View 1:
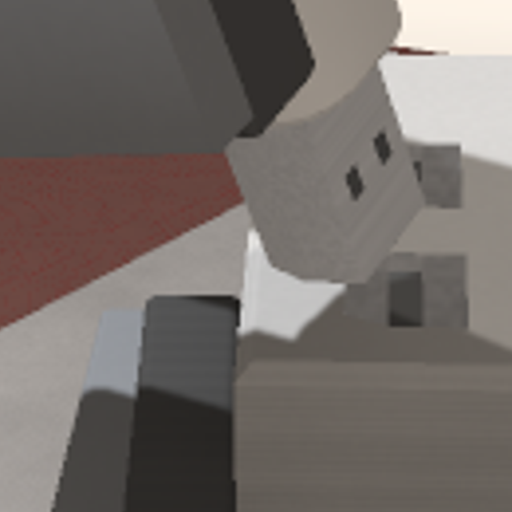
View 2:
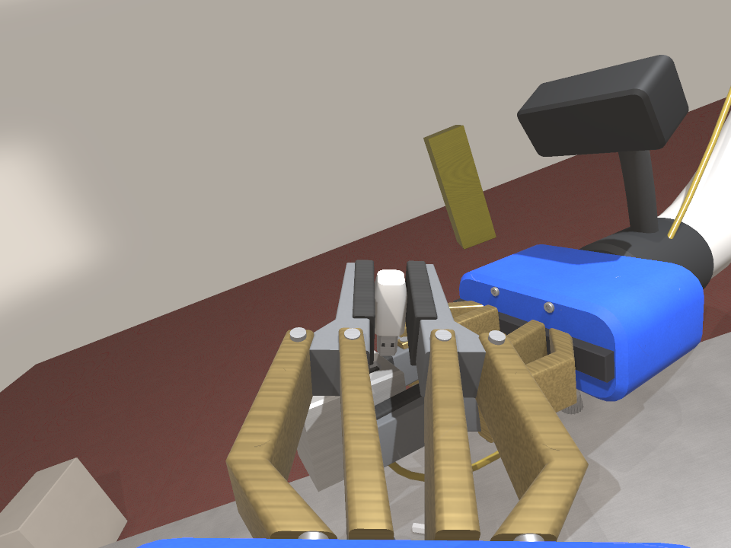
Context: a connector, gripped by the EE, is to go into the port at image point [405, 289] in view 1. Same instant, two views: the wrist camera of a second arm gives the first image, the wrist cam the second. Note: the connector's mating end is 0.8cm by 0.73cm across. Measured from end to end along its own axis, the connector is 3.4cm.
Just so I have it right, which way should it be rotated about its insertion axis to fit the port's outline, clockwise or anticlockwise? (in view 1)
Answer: Anticlockwise
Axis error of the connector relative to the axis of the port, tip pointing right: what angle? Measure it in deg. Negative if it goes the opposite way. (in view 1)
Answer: 18.0
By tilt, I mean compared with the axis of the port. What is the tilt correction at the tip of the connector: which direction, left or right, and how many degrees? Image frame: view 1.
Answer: Left, 18.0°
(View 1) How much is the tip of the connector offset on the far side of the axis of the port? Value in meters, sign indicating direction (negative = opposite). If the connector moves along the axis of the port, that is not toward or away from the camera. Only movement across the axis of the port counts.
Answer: -0.0063
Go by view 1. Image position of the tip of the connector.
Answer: (344, 243)
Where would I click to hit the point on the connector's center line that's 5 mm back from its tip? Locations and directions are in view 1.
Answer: (319, 174)
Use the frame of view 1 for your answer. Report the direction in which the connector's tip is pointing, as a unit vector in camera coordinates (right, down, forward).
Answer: [0.31, 0.77, 0.55]
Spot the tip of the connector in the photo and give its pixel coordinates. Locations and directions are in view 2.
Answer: (386, 349)
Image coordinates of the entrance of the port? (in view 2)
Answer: (370, 367)
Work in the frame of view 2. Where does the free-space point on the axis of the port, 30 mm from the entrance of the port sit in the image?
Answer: (360, 298)
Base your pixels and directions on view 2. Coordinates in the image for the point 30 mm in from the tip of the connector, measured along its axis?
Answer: (390, 287)
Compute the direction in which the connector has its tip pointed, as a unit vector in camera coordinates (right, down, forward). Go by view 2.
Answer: [-0.02, 0.85, 0.52]
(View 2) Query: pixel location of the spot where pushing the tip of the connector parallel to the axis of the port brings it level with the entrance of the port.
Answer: (389, 366)
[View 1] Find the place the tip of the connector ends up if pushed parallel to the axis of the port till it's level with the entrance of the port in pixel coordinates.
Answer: (343, 344)
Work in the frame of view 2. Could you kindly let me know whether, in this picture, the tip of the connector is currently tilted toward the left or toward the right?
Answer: The tip is tilted toward the left.
